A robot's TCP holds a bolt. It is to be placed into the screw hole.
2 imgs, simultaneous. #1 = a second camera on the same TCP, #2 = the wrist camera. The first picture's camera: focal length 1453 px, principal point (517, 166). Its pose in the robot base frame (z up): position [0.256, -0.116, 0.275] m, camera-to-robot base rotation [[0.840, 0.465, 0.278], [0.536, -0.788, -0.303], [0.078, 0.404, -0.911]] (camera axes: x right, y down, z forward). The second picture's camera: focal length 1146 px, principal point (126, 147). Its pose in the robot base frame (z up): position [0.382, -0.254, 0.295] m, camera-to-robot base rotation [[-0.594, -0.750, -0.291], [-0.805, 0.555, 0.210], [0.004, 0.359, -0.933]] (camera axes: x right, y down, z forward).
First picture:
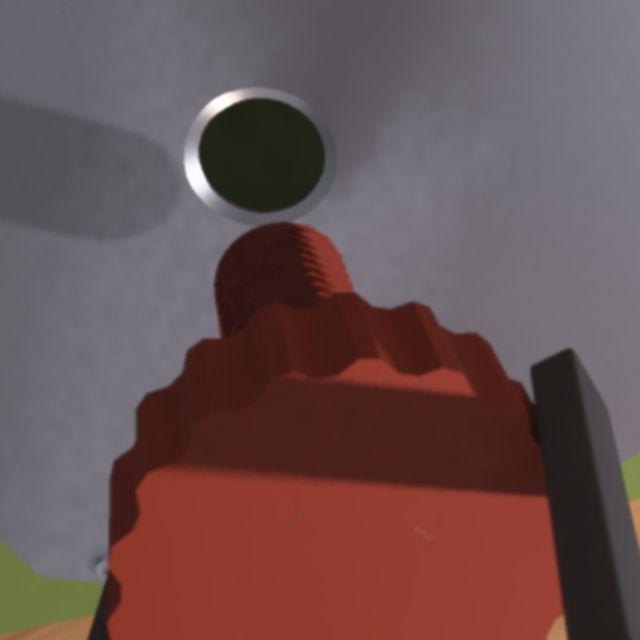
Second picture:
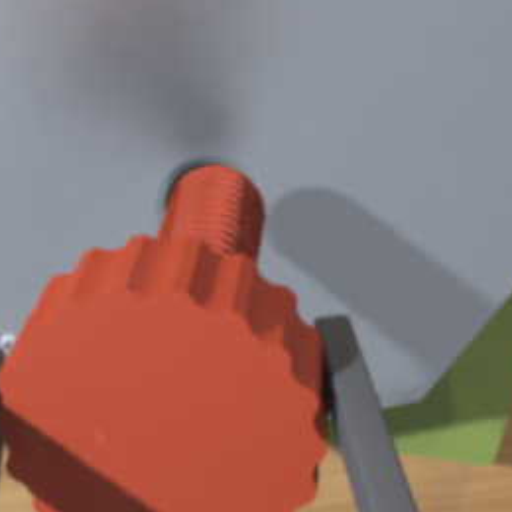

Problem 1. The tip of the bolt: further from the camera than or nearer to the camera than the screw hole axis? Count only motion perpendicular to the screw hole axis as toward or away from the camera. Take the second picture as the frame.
nearer
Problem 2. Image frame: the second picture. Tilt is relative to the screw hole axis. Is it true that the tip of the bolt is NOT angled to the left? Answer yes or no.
yes
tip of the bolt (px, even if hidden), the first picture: (279, 281)
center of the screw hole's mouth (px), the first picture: (261, 158)
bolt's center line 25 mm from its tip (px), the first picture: (297, 353)
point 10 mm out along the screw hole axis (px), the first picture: (255, 184)
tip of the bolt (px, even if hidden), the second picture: (217, 208)
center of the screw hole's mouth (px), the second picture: (209, 206)
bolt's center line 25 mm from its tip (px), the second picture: (202, 265)
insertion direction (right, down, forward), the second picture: [0.00, -0.36, 0.93]
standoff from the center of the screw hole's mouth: 24.0 mm
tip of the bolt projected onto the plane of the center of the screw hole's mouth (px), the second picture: (209, 164)
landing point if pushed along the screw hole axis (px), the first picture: (290, 211)
